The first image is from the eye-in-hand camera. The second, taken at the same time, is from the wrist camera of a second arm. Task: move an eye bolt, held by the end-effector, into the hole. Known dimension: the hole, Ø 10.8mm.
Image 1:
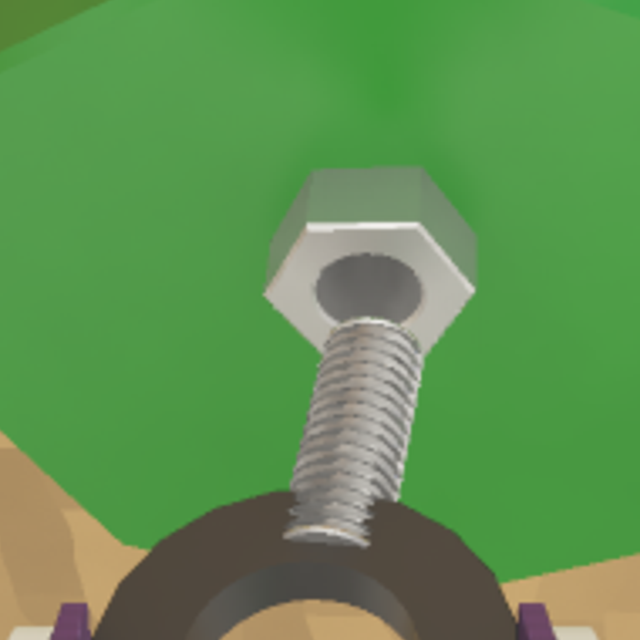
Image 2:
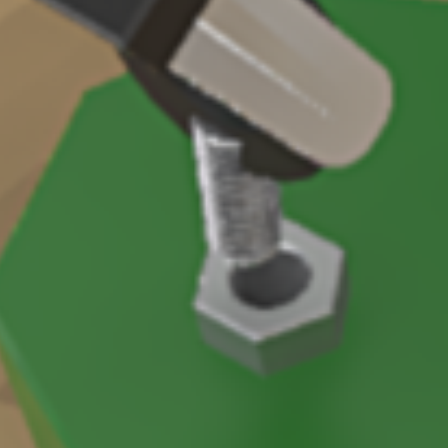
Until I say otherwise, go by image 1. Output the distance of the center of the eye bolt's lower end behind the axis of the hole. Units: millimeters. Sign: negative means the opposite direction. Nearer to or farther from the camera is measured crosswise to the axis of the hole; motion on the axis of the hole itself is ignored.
-1.7

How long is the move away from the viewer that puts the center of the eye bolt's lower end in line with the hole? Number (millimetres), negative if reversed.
1.7
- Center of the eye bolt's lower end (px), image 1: [374, 350]
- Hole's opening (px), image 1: [368, 296]
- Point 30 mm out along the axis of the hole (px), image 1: [350, 538]
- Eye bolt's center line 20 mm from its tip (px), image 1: [338, 516]
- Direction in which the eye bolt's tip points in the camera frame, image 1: [0.19, -0.81, 0.55]
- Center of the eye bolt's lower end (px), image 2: [245, 237]
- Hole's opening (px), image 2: [269, 275]
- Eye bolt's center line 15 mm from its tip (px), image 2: [238, 165]
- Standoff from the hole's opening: 8.9 mm
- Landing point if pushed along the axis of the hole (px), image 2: [255, 279]
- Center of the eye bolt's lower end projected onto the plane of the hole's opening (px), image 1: [379, 284]
